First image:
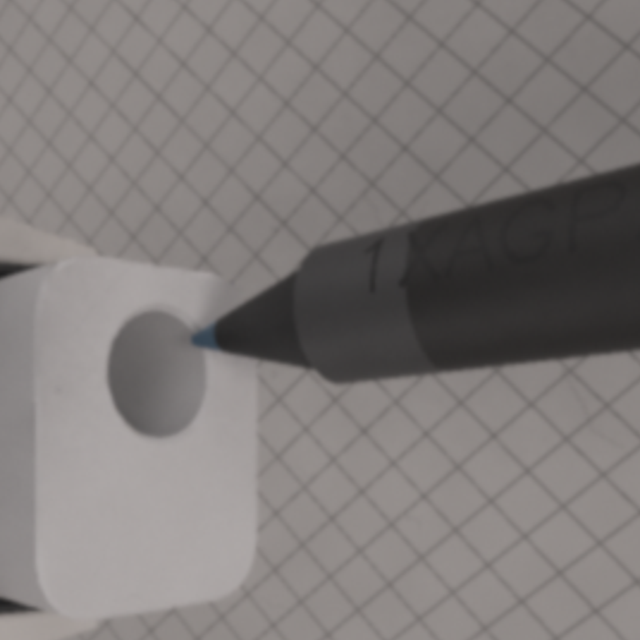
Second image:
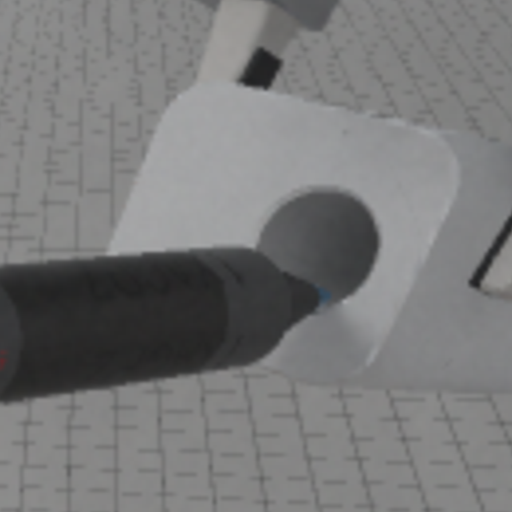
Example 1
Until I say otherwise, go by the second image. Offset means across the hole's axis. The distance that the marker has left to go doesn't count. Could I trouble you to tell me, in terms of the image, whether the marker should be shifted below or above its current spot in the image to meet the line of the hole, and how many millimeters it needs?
Above, 5.3 mm
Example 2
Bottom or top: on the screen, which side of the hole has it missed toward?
bottom
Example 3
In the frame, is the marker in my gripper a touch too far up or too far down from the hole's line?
down
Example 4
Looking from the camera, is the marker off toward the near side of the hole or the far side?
Near side
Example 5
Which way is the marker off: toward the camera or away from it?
Toward the camera, 3.1 mm.
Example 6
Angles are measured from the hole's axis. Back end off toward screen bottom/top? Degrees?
Toward screen bottom, 7°
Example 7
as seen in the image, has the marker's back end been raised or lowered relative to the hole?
it's been lowered.
